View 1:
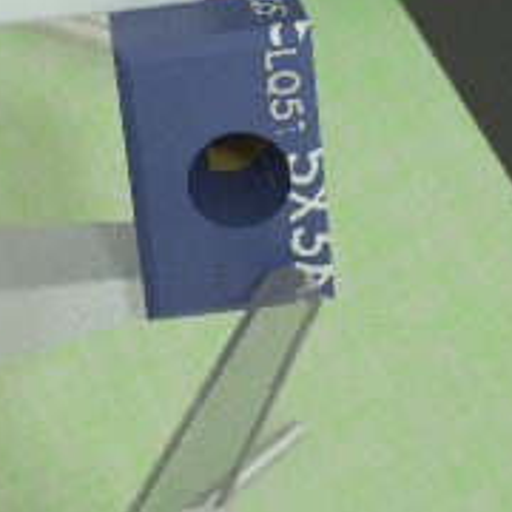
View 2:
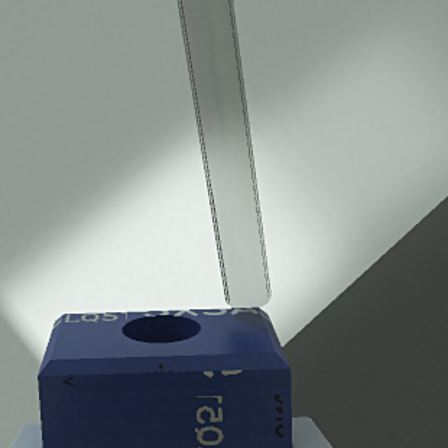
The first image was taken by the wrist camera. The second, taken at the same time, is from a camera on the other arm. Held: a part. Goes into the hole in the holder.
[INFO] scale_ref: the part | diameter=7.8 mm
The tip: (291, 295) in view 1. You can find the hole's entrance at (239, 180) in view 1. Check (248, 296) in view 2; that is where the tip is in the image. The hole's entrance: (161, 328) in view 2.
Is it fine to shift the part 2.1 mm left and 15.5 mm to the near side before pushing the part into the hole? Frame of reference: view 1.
No. Swing the part's tail end 16.4° right and 10.7° to the far side, pivoting on its tip. Then make that move, and guide it straight in.

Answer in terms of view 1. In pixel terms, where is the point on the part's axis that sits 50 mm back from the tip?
(196, 472)

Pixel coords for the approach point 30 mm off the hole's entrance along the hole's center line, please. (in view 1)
(270, 288)

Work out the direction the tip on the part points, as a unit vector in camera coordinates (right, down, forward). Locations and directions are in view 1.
[0.35, -0.23, 0.91]

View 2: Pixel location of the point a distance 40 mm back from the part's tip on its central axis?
(216, 79)

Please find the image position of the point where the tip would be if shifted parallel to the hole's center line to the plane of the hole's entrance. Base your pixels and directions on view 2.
(248, 315)

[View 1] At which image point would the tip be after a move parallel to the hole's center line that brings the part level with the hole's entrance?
(287, 283)
